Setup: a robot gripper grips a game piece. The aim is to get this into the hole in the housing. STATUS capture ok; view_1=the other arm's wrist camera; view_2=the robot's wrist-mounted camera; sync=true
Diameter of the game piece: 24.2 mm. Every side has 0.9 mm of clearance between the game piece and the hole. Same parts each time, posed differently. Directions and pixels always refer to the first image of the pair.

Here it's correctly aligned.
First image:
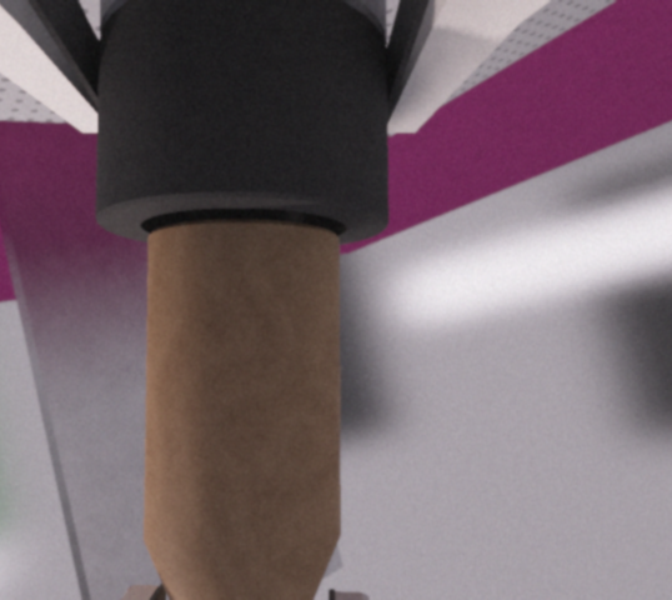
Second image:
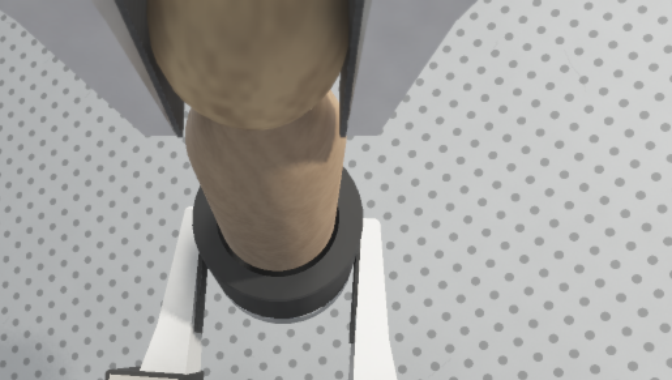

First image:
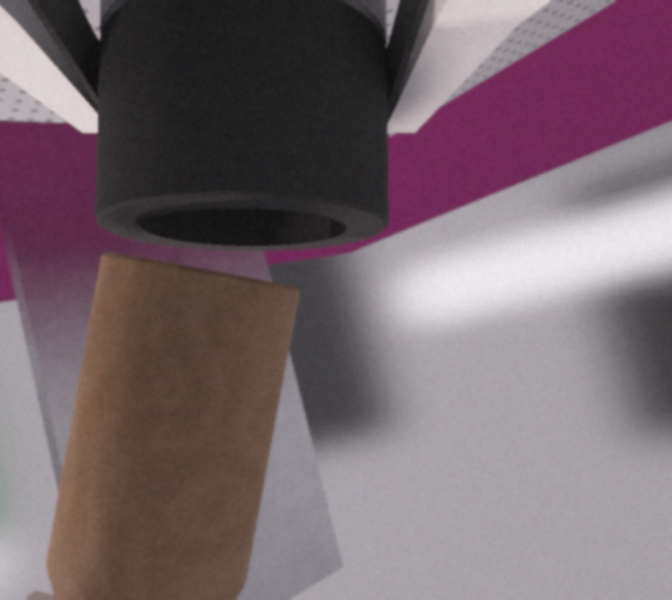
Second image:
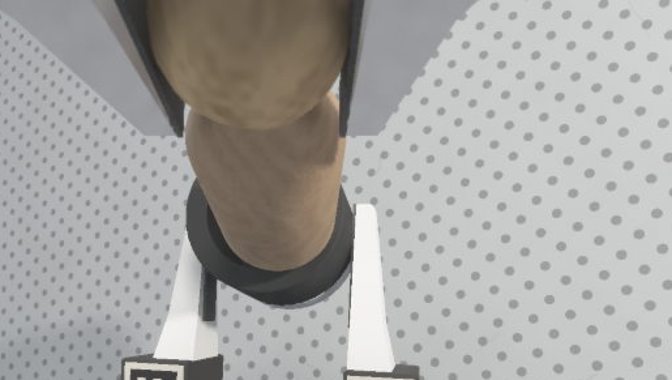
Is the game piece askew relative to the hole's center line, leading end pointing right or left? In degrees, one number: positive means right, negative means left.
10
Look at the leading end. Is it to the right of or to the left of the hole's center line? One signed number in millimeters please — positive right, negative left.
-5.1
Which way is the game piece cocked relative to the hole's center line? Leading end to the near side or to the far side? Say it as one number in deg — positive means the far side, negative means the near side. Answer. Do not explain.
-5
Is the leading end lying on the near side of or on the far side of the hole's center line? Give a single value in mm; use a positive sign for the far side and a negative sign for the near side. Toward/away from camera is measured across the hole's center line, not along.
-2.0
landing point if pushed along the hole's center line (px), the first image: [204, 226]
